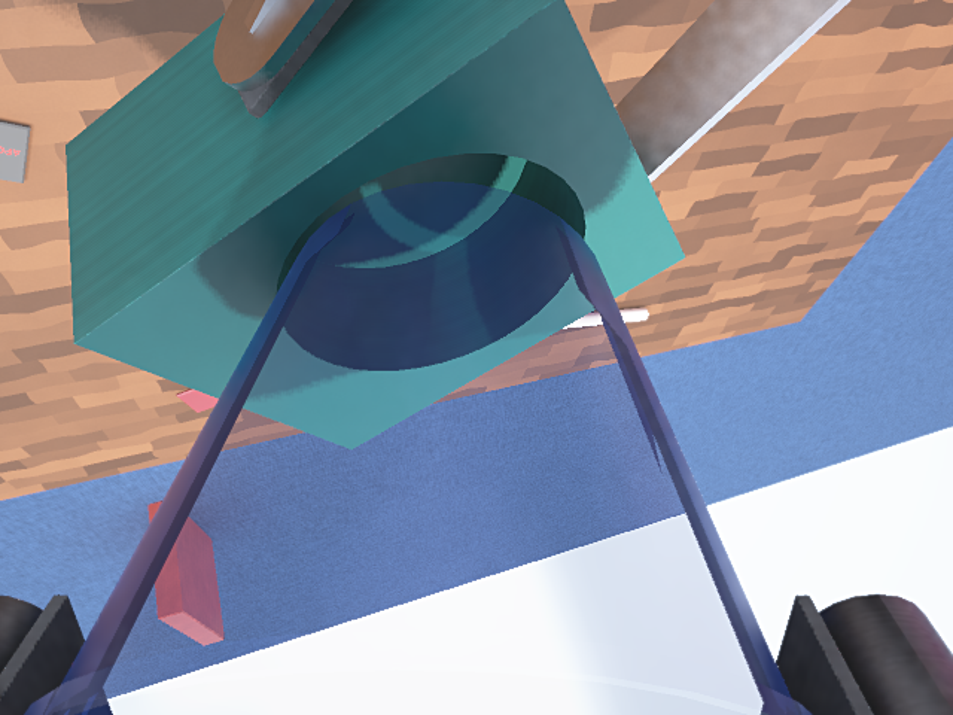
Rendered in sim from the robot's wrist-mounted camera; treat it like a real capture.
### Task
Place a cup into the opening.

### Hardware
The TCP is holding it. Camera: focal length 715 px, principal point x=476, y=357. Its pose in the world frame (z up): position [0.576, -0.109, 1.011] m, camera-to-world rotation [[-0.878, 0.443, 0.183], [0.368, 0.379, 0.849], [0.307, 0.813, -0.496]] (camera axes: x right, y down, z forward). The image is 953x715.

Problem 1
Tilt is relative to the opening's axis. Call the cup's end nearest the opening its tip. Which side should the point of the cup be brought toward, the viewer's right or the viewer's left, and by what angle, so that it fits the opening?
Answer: The viewer's left, 16°
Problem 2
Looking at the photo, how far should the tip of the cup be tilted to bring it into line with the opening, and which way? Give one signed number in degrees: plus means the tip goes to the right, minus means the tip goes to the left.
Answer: -16°
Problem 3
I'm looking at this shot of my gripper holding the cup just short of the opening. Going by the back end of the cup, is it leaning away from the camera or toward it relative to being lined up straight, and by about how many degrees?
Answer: Toward the camera, 15°
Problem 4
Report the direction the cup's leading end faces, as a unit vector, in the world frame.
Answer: [-0.20, 0.31, -0.93]
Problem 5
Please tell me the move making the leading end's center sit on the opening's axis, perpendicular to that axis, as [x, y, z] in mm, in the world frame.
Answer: [-0.1, 2.2, 0.0]
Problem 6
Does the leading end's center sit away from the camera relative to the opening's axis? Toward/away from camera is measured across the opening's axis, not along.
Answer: No
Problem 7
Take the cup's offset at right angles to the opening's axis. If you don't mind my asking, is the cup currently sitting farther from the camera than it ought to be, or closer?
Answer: closer
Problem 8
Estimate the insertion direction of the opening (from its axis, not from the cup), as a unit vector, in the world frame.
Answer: [0.01, 0.00, -1.00]
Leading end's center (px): x=448, y=318
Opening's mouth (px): x=438, y=279
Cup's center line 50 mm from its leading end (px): x=437, y=622
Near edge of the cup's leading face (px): x=411, y=184
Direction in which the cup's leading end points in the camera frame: [0.00, -0.73, 0.69]
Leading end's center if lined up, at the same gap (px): x=454, y=323
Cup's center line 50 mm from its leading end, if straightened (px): x=565, y=626
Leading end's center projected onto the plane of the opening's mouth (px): x=432, y=273
